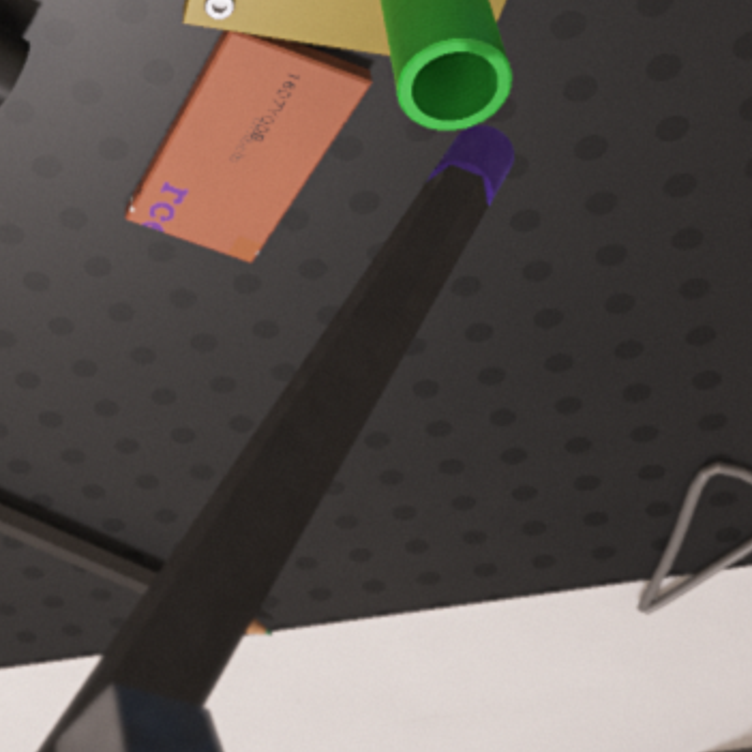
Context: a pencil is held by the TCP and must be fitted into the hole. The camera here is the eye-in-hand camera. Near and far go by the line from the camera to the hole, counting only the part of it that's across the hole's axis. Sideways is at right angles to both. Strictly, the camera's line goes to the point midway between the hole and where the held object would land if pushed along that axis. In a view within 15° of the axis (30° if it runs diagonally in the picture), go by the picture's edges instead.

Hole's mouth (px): (454, 86)
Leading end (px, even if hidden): (484, 150)
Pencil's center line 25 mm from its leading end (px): (436, 226)
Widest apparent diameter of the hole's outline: 88 px
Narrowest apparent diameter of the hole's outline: 68 px
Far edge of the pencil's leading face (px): (486, 171)
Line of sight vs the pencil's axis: 25°

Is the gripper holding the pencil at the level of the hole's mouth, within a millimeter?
No
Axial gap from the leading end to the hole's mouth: 16 mm
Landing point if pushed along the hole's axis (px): (466, 81)

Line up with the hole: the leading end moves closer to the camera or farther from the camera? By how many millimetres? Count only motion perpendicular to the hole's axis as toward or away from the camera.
0 mm

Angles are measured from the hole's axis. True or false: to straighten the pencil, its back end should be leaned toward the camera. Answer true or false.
false

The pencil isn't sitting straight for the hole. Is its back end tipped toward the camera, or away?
Toward

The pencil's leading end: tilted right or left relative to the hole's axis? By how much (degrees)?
17° right

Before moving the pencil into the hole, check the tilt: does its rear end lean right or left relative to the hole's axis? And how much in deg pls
17° left
